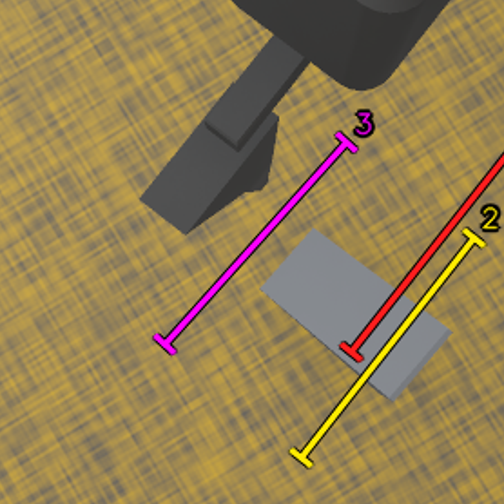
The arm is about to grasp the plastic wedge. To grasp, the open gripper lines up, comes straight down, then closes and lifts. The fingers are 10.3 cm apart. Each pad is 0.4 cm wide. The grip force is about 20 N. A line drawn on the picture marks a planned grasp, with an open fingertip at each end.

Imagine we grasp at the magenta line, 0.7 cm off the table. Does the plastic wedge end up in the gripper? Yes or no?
No
